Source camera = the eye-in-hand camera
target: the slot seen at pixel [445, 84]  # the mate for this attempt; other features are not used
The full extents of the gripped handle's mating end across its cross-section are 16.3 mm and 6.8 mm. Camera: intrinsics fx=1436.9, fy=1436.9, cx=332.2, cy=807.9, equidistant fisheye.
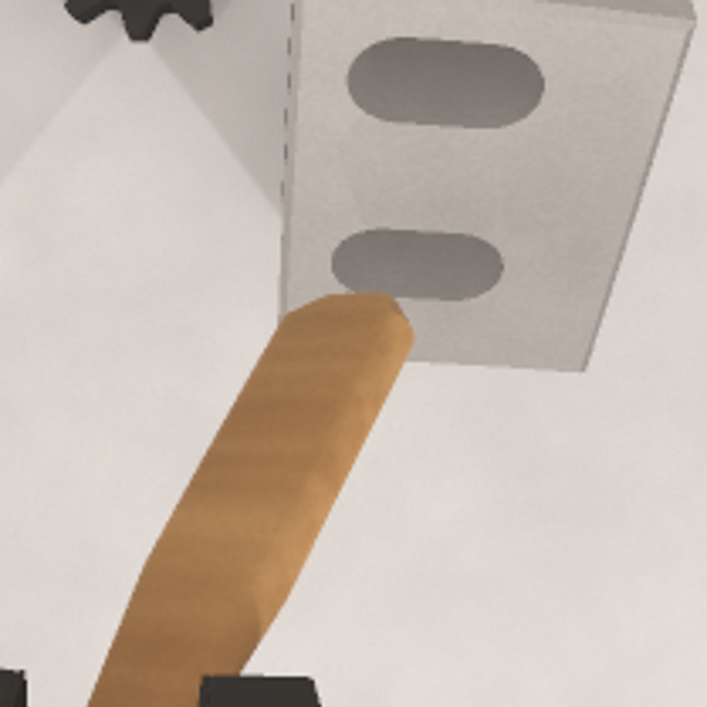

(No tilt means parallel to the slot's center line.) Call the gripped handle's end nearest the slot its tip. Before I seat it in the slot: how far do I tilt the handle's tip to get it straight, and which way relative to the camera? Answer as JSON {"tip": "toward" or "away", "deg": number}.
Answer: {"tip": "toward", "deg": 2.1}

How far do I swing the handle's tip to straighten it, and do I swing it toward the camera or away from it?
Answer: 2.1°, toward the camera

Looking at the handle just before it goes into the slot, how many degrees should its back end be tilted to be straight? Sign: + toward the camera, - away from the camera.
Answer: -2.1°

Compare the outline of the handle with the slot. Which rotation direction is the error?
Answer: Counterclockwise

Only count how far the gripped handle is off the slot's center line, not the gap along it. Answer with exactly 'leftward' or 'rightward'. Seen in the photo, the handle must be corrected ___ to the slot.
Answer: rightward

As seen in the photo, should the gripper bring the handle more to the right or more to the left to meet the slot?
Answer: It should bring it more to the right.

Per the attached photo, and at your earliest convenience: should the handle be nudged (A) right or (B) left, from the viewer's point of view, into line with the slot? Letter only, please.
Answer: A

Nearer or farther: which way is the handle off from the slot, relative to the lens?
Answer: Farther

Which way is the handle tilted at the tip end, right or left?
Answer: Right

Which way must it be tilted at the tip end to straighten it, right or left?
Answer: left
